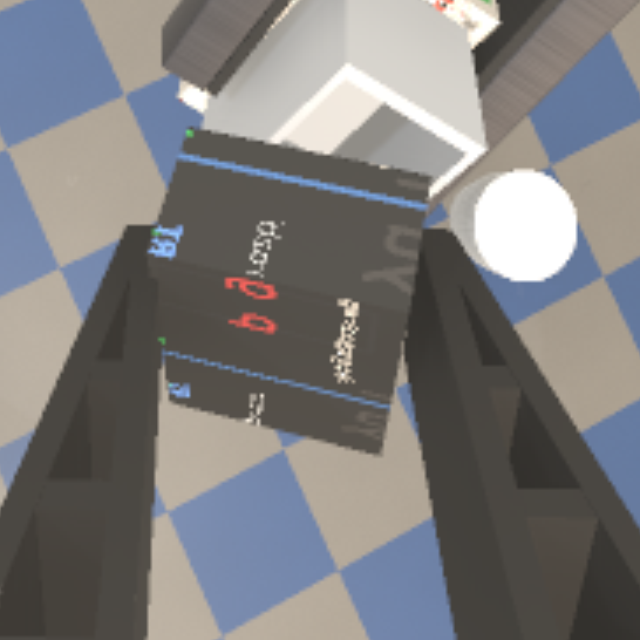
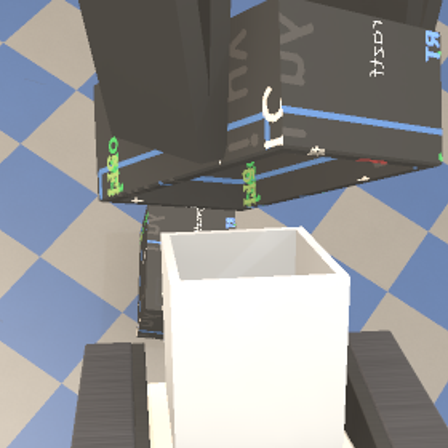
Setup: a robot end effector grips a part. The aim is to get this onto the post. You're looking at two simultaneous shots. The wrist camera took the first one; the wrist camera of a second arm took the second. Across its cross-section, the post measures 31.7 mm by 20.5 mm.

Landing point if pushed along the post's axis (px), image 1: (305, 189)
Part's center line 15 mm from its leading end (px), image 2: (255, 65)
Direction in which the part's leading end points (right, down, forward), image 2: [0.04, 1.00, 0.08]
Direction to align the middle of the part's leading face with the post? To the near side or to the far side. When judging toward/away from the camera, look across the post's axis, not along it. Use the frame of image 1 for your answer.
Near side
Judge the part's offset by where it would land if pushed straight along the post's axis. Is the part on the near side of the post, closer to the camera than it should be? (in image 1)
No
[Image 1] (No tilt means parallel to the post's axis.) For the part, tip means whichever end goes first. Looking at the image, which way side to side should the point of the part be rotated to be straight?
Left
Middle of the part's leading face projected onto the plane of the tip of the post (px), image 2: (258, 247)
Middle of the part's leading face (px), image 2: (259, 185)
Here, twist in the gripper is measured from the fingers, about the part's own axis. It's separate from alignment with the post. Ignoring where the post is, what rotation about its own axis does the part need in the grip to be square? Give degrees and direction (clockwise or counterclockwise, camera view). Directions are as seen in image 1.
3° clockwise
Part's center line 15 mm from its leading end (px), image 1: (274, 359)
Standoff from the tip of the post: 8.0 mm
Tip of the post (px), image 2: (244, 252)
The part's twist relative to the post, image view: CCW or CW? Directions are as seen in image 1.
CCW
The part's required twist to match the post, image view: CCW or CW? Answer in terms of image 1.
CW
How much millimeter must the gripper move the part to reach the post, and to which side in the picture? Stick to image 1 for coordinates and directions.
3.2 mm to the right
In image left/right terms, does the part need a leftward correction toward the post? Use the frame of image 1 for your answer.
No
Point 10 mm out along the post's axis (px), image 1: (332, 248)
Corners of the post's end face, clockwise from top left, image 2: (160, 233), (302, 226), (350, 276), (170, 284)
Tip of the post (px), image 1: (332, 186)
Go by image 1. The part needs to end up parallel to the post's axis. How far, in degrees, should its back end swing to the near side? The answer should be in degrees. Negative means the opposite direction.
14
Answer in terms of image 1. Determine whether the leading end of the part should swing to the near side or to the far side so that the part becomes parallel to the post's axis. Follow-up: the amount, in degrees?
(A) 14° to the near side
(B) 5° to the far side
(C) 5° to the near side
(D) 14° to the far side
D
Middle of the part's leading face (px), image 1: (303, 237)
